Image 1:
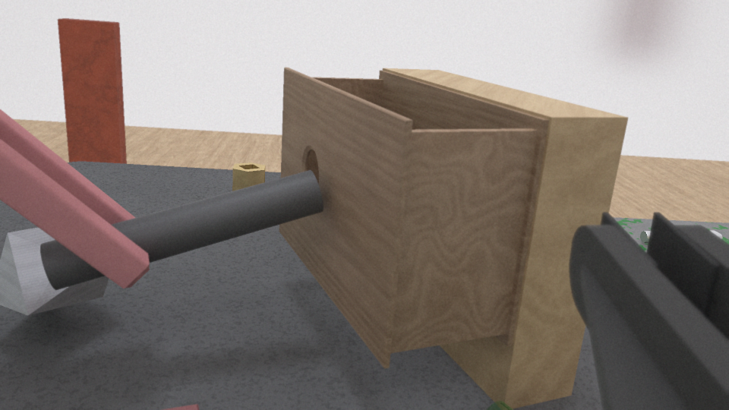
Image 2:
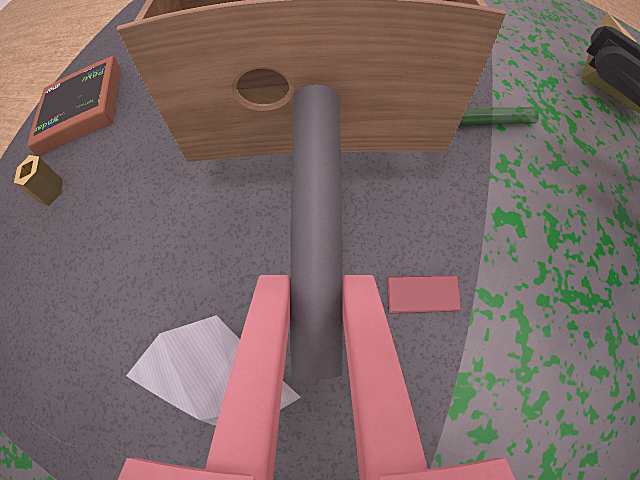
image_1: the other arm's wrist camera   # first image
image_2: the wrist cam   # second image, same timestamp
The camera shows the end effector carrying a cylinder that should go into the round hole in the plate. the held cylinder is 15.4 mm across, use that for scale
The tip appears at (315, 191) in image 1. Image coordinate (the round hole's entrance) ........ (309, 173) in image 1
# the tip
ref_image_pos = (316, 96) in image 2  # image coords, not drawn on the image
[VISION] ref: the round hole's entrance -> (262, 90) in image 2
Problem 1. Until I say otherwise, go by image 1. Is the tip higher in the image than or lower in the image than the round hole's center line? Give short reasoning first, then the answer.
Tip at (315, 191), round hole at (309, 173)
Gap along the axis ≈ 3.6 mm
Pushed straight in, it lands at (325, 190)
Its miss has a component of 18.2 px down in the image
Scale that way ≈ 2.73 px/mm
Offset = 18.2 / 2.73 = 6.7 mm
=> Lower
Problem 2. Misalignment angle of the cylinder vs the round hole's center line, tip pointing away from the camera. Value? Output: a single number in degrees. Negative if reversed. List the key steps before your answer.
If it were straight, the cylinder would be seen about 72° from end-on
It's seen about 78° from end-on
Its rear end leans 78 - 72 = 6° away from the camera, so its tip points towards the camera
=> -6
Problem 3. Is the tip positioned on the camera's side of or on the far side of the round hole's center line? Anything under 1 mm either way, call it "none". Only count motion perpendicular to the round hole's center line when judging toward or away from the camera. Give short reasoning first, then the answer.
Image 1: tip at (315, 191), round hole at (309, 173)
Image 2: tip at (316, 96), round hole at (262, 90)
Let g be the gap along the axis, d the offset away from image 1's camera, and s the offset downward in image 1
s ≈ 6.7 mm
In image 1 it looks -1.8 mm out along the axis: 0.95 g + 0.31 d = -1.8
In image 2 it looks 18.1 mm across the axis (right is positive): -0.88 d + 0.48 s = 18.1
Solving: g = 3.6 mm, d = -16.9 mm
=> Camera's side
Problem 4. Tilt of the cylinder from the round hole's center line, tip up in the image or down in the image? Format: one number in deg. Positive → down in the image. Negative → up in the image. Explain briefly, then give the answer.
Tip at (315, 191)
50 mm back along its center line: (172, 231)
If it were straight, that would be at (167, 198)
The difference has a component of 34.2 px down in the image
At about 3.07 px/mm, that's 34.2 / 3.07 = 11.1 mm
Its rear end leans asin(11.1 / 50) = 13° that way, so its tip points up in the image
=> -13
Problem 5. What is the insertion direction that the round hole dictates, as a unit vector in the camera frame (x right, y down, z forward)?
[0.91, -0.06, 0.40]
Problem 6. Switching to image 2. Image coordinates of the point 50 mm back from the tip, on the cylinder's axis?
(316, 245)
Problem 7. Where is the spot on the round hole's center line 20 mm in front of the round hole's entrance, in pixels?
(258, 134)
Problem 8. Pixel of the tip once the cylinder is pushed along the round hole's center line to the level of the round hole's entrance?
(316, 89)
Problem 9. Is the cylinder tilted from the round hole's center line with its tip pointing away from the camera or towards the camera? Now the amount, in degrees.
Towards, 14 degrees
